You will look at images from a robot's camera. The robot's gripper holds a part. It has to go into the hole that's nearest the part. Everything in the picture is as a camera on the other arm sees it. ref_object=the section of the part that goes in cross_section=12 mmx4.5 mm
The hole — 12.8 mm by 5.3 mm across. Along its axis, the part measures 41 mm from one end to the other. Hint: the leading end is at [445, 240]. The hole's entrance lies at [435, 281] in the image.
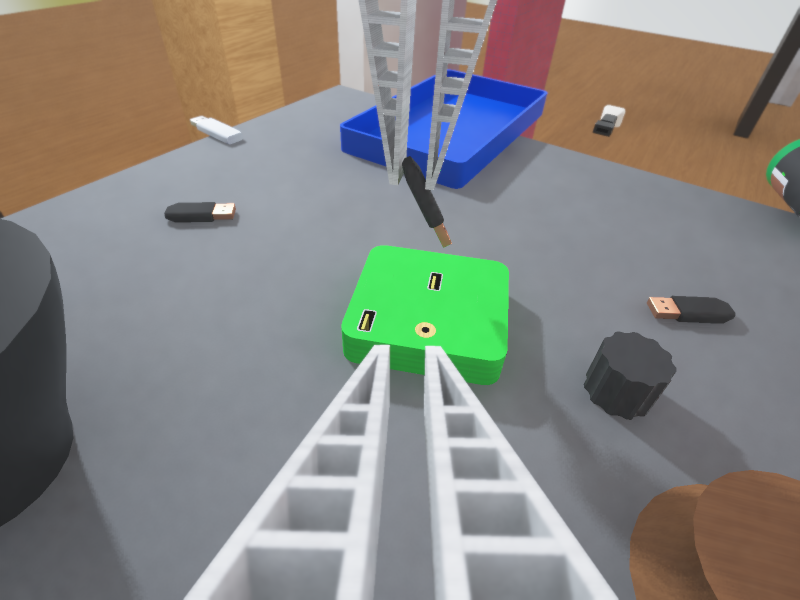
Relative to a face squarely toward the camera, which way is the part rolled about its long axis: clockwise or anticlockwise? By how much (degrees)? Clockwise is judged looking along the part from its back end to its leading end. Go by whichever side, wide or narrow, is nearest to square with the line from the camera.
clockwise, 2°
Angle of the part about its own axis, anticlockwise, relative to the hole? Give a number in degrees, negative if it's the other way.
18
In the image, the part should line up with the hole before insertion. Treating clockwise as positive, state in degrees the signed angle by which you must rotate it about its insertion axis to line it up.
+18°
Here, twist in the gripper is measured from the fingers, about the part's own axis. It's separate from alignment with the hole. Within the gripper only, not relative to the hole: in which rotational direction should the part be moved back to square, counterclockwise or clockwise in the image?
Clockwise
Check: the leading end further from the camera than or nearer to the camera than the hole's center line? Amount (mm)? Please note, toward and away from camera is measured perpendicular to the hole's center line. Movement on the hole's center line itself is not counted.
nearer, 1 mm
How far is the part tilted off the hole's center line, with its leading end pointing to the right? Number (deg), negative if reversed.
29
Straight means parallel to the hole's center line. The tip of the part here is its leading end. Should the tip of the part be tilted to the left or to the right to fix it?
The tip should be tilted to the left.
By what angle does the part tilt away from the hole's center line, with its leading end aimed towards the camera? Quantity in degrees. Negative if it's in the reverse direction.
1
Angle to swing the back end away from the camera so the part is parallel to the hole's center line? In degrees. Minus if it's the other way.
-1
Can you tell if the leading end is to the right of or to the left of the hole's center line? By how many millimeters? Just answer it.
right, 2 mm
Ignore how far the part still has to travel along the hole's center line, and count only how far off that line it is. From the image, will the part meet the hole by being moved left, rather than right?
Yes
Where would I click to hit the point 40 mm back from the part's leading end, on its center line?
[408, 164]
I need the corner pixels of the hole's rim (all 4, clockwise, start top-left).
[431, 272], [442, 274], [438, 290], [428, 288]
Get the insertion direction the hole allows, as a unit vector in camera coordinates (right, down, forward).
[-0.04, 0.73, 0.68]
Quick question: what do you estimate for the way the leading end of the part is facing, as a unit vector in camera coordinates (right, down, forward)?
[0.44, 0.71, 0.55]
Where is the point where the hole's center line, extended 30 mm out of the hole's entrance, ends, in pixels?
[441, 231]
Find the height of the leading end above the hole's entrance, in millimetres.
26 mm
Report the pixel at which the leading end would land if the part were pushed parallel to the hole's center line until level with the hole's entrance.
[439, 283]
